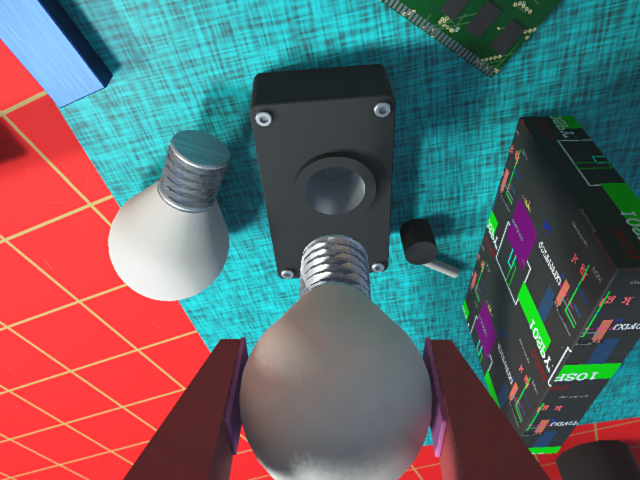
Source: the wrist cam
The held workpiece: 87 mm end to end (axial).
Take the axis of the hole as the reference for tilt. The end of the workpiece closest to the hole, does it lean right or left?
It leans right.
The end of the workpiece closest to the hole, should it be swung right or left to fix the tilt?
It should be swung left.
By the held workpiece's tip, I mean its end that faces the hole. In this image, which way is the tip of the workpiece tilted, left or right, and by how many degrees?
Right, 3.5 degrees
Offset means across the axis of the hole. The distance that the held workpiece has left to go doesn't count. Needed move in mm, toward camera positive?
-2 mm
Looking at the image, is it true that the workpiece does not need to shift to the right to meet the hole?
No
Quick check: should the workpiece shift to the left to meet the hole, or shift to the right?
It should shift to the right.
